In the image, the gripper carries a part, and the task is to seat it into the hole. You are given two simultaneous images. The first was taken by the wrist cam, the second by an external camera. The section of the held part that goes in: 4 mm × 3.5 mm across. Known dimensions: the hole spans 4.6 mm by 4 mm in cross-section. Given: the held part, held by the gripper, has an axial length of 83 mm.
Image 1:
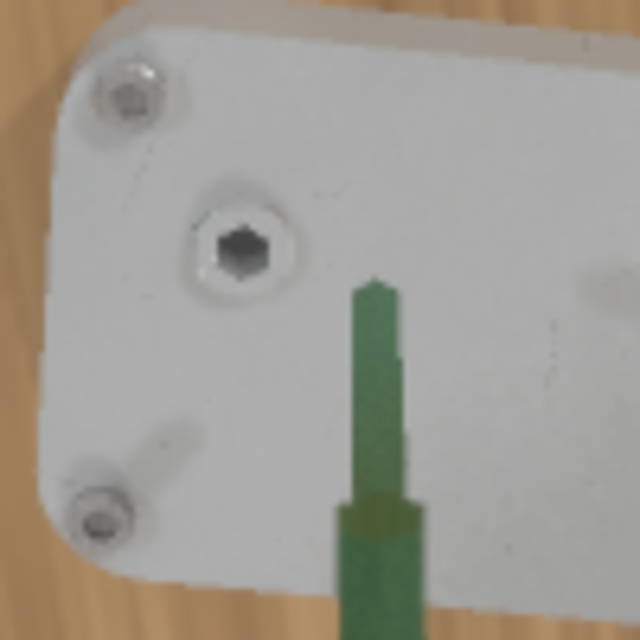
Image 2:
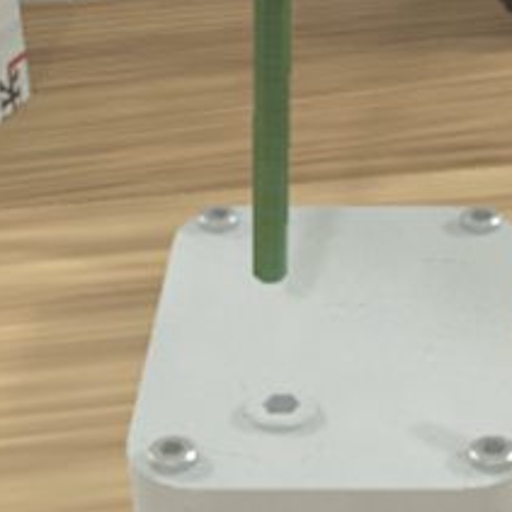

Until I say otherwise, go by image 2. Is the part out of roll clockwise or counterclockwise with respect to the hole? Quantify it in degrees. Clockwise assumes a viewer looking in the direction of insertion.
Unclear from this view: probably between 3° counterclockwise and 32° counterclockwise. A closer look or another angle would help.

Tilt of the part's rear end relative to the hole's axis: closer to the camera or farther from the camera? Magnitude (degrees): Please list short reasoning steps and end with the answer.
If it were straight, the part would be seen about 61° from end-on
It's seen about 61° from end-on
Its rear end leans 61 - 61 = 0°
So: 0°

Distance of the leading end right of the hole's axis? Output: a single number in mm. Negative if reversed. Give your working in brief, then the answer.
Leading end at (269, 276), hole at (280, 404)
Gap along the axis ≈ 11.2 mm
Pushed straight in, it lands at (274, 358)
Its miss has a component of 4.1 px left
Scale that way ≈ 8.59 px/mm
Offset = 4.1 / 8.59 = 0.5 mm
So: -0.5

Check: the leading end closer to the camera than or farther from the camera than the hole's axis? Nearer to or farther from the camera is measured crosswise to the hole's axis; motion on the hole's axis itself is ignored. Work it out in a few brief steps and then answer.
Image 2: leading end at (269, 276), hole at (280, 404)
Image 1: leading end at (374, 302), hole at (242, 253)
Let g be the gap along the axis, d the offset away from image 2's camera, and s the offset to the right in image 2
s ≈ -0.5 mm
In image 2 it looks 14.9 mm out along the axis: 0.84 g + 0.55 d = 14.9
In image 1 it looks 9.9 mm across the axis (right is positive): 0.99 d + 0.11 s = 9.9
Solving: g = 11.2 mm, d = 10.1 mm
So: farther
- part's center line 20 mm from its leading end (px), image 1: (377, 430)
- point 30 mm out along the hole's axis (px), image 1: (225, 413)
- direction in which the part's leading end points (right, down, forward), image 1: [-0.01, -0.47, 0.88]
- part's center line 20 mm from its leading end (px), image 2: (271, 118)
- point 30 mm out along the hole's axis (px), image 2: (268, 168)
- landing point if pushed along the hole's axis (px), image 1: (373, 249)

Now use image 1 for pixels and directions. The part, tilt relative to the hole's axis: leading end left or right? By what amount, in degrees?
0°
